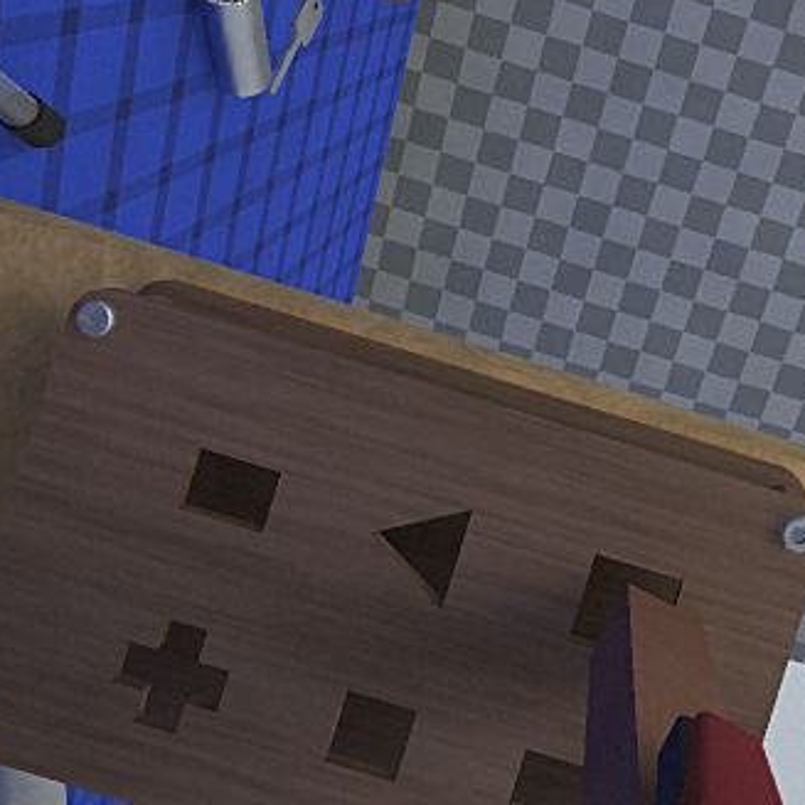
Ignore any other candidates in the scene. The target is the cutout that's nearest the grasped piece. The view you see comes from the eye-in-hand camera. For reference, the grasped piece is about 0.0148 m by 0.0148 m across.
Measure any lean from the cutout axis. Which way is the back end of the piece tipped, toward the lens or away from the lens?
Toward the lens
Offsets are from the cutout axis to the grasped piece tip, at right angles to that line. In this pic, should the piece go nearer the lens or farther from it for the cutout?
Nearer
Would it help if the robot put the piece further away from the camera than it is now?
No
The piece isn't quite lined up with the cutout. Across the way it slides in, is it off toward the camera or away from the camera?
away
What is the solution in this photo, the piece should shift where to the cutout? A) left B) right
A
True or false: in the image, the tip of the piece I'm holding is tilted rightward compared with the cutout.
False
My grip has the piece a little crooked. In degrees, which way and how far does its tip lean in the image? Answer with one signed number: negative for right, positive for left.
2°
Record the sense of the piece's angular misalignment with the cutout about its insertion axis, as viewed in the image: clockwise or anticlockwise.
clockwise
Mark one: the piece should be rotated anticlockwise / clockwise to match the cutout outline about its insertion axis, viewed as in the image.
anticlockwise
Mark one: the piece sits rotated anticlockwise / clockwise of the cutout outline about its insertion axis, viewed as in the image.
clockwise
